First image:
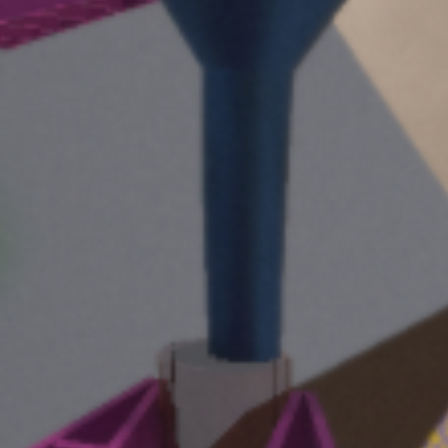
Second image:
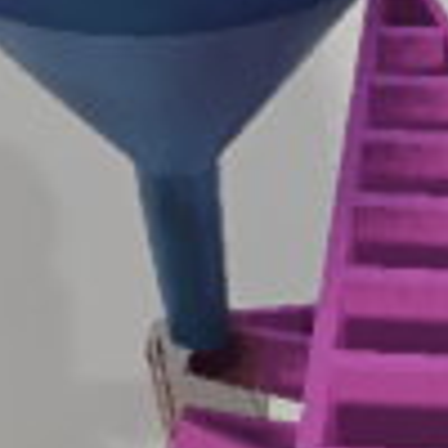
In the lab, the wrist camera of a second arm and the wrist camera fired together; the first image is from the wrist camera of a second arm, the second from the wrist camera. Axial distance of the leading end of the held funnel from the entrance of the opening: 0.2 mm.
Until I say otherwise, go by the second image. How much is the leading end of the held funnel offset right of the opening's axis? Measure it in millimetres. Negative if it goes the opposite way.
-0.1
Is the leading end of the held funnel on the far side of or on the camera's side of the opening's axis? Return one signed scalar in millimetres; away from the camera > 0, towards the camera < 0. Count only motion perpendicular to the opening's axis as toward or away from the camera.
2.9
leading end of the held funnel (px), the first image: [245, 352]
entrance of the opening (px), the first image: [223, 353]
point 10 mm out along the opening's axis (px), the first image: [222, 280]
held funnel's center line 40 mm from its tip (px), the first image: [248, 50]
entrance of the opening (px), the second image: [202, 343]
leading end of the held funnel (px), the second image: [199, 330]
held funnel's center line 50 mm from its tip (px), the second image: [167, 75]
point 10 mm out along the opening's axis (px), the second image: [196, 300]
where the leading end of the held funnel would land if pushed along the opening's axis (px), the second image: [199, 330]
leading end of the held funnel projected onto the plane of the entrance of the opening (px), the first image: [245, 353]
